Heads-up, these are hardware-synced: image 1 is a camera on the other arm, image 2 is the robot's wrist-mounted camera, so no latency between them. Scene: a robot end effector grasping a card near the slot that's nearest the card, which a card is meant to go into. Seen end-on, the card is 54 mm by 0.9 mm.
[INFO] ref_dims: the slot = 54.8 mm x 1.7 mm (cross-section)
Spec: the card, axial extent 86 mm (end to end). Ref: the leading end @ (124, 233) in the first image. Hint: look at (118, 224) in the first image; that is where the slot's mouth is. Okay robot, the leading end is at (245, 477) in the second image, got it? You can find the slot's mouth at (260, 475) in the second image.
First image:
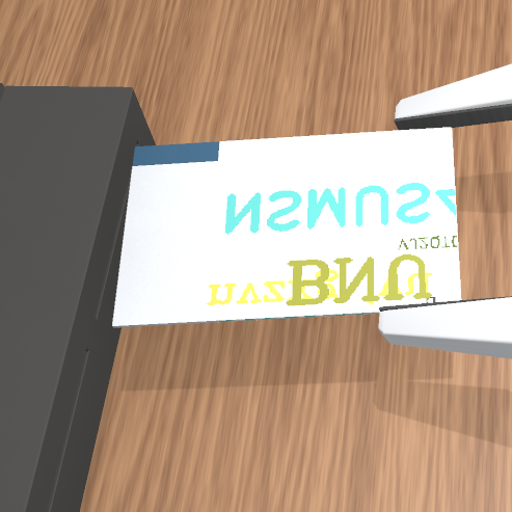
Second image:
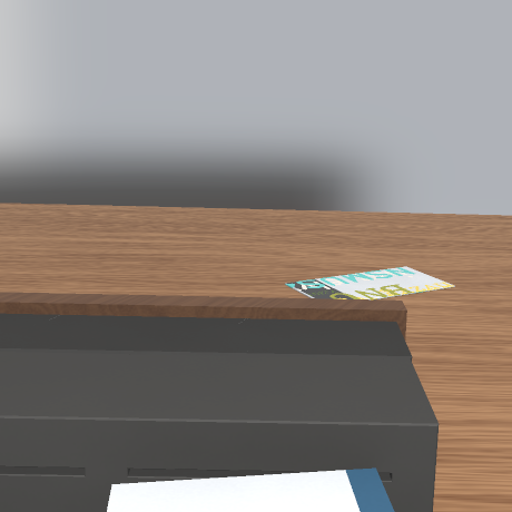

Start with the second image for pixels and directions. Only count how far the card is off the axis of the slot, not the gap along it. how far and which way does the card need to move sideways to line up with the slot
2.9 mm right
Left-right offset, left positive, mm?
2.9 mm
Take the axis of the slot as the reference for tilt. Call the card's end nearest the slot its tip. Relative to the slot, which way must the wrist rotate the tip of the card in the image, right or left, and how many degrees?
Right, 5 degrees
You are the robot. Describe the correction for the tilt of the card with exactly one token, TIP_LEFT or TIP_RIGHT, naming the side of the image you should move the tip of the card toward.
TIP_RIGHT
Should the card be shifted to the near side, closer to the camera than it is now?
No
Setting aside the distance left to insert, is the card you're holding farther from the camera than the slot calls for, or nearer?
Nearer
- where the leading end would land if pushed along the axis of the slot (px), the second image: (246, 471)
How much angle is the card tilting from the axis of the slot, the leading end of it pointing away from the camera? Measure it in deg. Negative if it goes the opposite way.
+1
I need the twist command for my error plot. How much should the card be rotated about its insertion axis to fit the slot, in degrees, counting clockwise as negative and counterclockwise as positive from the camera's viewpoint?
-2°
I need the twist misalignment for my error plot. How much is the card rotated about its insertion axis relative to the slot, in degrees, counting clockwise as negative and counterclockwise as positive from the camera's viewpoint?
2°
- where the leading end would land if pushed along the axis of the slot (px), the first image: (115, 232)
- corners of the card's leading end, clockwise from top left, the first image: (133, 150), (134, 152), (113, 322), (112, 321)
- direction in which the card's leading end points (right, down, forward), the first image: [-1.00, 0.06, 0.05]
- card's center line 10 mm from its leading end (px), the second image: (248, 503)
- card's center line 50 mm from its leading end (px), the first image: (316, 221)
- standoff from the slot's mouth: 2.3 mm
